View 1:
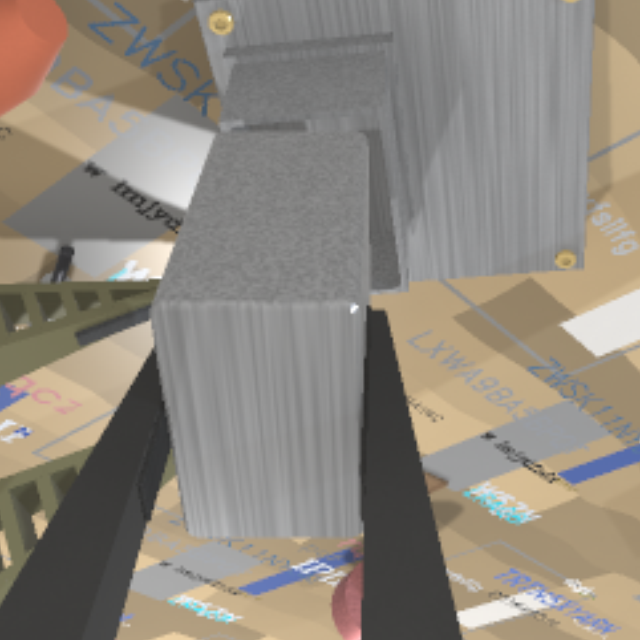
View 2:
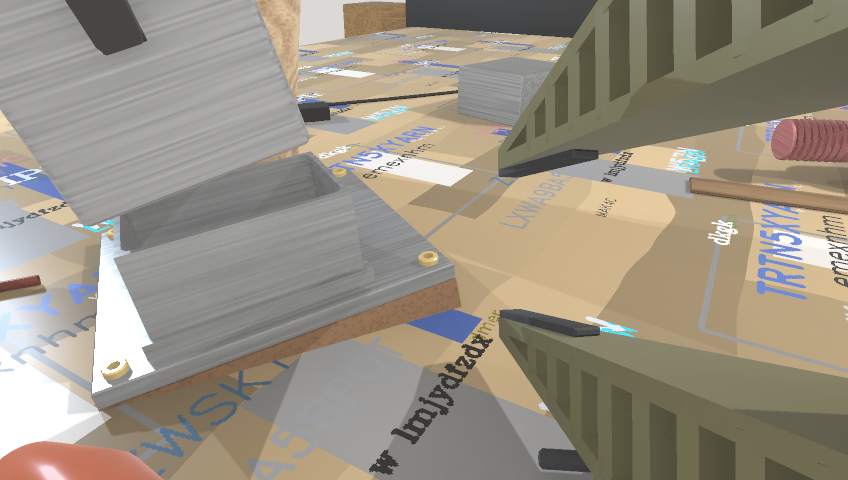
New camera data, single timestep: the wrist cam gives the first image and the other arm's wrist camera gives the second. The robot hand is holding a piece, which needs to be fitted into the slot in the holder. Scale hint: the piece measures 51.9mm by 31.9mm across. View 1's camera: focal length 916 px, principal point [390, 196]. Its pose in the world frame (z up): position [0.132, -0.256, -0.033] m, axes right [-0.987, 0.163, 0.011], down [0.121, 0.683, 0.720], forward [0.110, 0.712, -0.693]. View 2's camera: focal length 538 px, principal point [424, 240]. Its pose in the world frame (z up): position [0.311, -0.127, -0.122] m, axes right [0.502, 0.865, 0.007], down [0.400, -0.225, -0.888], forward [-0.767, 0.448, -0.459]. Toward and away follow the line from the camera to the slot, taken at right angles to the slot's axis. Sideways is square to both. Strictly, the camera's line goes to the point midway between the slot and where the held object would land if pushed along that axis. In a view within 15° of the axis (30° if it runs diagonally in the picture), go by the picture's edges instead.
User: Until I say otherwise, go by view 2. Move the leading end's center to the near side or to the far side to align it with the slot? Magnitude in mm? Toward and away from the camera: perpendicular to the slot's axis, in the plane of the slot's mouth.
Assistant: 4 mm to the far side

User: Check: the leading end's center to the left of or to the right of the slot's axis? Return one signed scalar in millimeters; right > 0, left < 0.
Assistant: -4

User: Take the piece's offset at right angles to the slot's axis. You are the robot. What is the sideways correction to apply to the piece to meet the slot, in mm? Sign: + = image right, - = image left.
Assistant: +4 mm

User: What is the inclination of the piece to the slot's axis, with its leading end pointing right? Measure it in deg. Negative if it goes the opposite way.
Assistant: 10

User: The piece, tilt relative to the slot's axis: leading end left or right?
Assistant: Right

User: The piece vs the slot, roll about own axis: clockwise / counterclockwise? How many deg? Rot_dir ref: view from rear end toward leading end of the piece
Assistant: 6 deg clockwise

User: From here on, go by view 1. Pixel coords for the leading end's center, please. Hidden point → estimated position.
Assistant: [297, 237]

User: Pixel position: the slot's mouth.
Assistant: [320, 213]

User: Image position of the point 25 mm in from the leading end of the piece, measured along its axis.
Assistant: [285, 306]

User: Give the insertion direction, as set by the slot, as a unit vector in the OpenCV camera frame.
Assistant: [0.00, -0.64, 0.77]

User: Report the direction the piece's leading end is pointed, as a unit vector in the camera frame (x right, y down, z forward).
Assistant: [0.00, -0.50, 0.86]

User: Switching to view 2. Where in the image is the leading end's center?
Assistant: [201, 162]

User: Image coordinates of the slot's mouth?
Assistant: [228, 195]

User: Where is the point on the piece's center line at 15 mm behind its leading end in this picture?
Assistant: [170, 104]

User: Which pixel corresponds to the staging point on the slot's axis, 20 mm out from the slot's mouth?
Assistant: [206, 122]

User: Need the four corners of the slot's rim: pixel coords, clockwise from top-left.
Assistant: [119, 201], [307, 153], [343, 190], [120, 253]

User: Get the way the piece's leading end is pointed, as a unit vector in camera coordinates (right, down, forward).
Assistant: [0.25, 0.81, 0.54]

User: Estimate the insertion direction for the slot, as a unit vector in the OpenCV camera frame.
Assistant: [0.09, 0.86, 0.50]

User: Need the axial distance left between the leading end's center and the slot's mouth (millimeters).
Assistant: 12

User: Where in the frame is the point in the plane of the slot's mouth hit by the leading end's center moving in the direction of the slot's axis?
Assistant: [215, 205]

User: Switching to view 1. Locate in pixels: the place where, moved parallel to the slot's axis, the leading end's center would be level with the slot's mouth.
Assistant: [301, 202]
